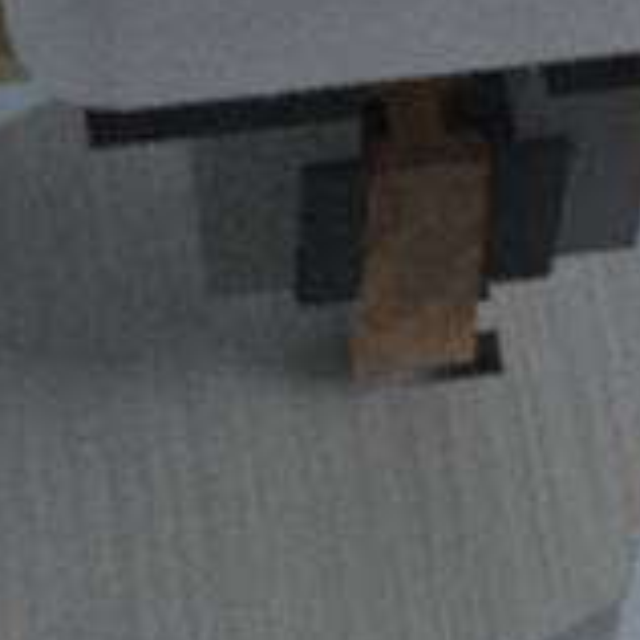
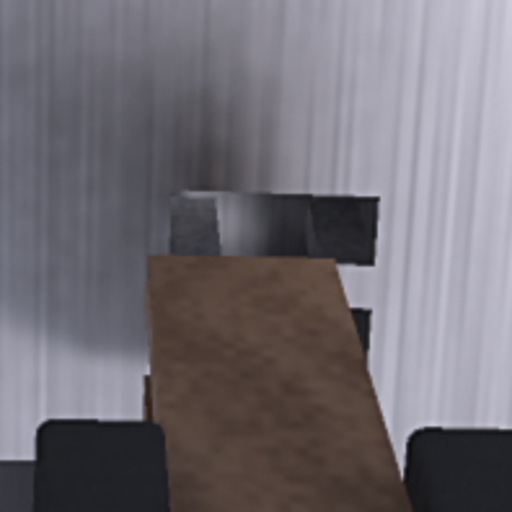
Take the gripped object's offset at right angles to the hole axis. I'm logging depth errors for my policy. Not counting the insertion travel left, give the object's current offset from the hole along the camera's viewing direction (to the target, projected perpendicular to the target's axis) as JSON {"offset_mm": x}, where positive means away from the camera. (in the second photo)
{"offset_mm": 1}

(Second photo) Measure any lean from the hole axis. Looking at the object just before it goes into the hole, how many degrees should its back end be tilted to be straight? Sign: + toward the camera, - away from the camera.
-4°

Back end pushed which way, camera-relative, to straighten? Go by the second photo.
Away from the camera.

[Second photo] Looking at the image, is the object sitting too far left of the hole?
Yes

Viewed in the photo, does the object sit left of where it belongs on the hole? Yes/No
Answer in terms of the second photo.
Yes

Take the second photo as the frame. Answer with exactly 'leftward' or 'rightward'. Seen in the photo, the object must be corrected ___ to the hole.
rightward

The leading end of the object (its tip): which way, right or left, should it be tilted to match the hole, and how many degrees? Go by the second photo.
Right, 2°

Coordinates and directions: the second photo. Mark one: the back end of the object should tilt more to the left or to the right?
left

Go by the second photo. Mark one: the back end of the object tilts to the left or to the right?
right
